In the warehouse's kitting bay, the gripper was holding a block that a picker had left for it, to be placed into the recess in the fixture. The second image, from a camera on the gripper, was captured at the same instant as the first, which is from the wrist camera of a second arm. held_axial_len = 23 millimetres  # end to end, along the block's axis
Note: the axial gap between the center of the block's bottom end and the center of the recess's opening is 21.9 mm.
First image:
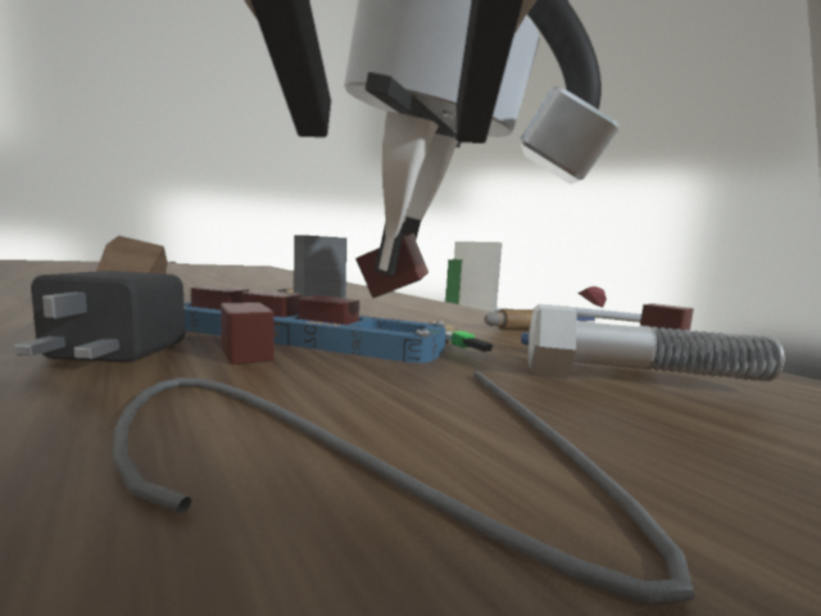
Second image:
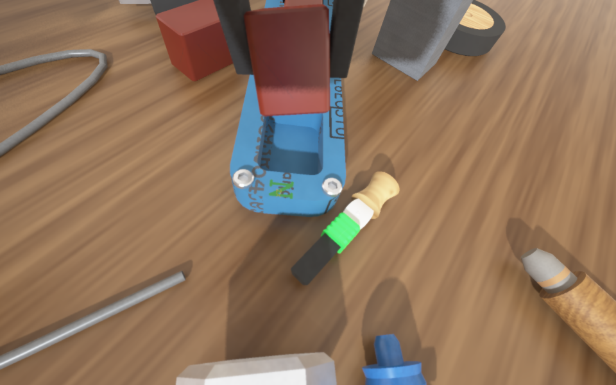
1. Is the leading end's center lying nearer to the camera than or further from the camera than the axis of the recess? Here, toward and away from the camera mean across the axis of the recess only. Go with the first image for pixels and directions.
Nearer

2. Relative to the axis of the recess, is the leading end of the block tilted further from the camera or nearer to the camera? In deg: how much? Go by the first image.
Further, 3 degrees

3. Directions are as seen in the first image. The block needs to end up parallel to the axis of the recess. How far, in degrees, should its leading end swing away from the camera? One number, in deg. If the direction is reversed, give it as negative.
-3

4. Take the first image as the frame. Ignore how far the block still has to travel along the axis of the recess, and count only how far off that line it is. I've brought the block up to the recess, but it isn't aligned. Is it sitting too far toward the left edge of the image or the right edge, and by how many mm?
The right edge, 4.2 mm

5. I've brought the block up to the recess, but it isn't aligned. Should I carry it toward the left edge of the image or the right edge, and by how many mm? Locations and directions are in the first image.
The left edge, 4.2 mm

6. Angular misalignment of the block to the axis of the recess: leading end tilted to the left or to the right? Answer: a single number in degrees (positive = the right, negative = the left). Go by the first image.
26

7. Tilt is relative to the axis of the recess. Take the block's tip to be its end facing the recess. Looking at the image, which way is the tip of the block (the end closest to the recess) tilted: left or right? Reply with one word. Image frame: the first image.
right

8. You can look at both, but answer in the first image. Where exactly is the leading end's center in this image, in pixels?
(401, 285)

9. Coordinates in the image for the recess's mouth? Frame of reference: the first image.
(391, 325)

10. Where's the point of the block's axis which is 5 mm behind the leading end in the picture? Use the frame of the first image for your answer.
(397, 277)

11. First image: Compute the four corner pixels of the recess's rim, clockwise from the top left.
(352, 325), (371, 319), (428, 325), (415, 333)

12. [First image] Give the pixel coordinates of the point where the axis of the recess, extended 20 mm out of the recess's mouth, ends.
(393, 288)

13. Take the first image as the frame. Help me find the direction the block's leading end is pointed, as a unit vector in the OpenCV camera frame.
[0.39, 0.90, 0.21]

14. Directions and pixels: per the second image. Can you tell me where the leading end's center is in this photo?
(297, 98)

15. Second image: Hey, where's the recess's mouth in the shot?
(292, 136)

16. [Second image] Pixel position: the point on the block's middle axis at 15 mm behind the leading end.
(292, 42)

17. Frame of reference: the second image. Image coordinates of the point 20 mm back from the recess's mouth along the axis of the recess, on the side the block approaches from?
(297, 93)

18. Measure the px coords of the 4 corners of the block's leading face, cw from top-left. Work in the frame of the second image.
(273, 87), (324, 84), (328, 112), (261, 116)

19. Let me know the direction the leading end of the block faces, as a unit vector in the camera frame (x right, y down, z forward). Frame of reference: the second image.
[0.06, 0.81, 0.58]

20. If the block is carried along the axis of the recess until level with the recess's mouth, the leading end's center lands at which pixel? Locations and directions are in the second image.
(291, 145)

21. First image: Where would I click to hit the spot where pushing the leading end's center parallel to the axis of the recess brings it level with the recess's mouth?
(399, 326)

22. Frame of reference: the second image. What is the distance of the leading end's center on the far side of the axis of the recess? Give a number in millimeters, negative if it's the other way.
-4.5

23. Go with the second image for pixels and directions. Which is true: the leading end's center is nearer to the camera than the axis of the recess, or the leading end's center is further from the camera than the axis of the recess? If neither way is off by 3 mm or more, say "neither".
Nearer
